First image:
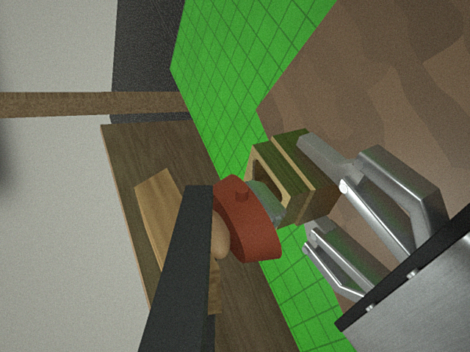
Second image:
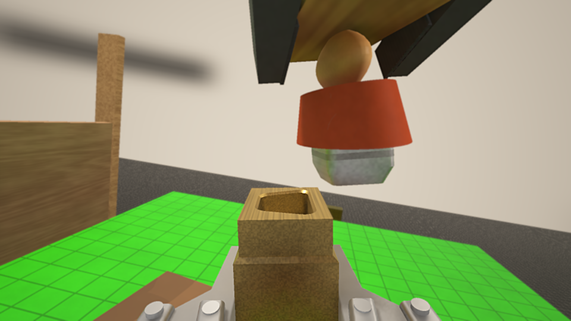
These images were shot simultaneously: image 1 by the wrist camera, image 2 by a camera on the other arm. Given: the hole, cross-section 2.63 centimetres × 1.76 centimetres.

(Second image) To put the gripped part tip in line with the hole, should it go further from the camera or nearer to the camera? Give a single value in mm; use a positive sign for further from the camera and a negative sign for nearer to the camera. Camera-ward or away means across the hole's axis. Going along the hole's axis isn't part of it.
+19
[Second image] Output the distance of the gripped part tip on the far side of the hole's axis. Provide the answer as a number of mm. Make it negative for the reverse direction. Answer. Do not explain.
-19
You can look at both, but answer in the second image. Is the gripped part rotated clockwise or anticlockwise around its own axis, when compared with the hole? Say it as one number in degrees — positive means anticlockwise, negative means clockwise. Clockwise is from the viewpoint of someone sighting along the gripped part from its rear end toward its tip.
+10
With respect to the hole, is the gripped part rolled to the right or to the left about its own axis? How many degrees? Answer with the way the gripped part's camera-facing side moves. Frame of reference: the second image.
right, 10 degrees
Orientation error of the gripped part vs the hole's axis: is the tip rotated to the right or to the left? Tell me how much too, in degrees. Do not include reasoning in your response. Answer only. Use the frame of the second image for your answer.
right, 4 degrees
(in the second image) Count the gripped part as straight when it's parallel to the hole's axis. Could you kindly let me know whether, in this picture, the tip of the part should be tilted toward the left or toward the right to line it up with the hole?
The tip should be tilted toward the left.
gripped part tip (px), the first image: (272, 205)
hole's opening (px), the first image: (264, 187)
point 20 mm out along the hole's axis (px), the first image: (228, 198)
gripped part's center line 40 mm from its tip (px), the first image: (180, 239)
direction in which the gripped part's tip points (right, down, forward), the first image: [0.90, -0.29, 0.34]
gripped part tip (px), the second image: (347, 178)
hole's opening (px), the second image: (284, 200)
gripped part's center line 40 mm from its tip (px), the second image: (337, 18)
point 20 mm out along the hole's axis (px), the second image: (283, 142)
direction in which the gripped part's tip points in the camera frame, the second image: [0.09, 0.99, 0.14]
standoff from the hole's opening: 12 mm
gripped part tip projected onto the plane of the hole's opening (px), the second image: (346, 222)
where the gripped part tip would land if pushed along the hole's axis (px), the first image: (296, 197)
